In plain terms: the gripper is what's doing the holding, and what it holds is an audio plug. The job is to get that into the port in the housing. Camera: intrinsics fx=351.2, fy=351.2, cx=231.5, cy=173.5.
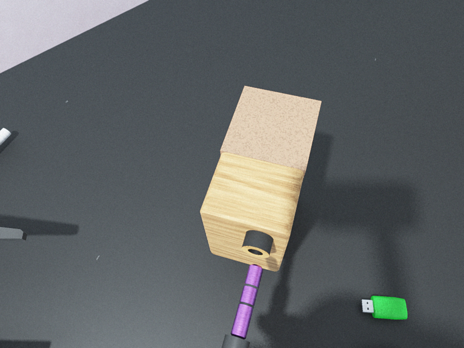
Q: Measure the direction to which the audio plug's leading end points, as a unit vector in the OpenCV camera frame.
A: [0.29, -0.83, 0.47]
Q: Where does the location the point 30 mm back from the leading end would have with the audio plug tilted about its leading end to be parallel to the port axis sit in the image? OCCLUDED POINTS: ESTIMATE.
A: [237, 338]
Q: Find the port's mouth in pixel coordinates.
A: [255, 252]
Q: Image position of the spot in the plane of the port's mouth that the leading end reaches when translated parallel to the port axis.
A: [260, 253]
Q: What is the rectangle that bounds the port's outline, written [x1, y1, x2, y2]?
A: [247, 248, 263, 255]
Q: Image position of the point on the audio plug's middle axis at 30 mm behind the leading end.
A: [237, 338]
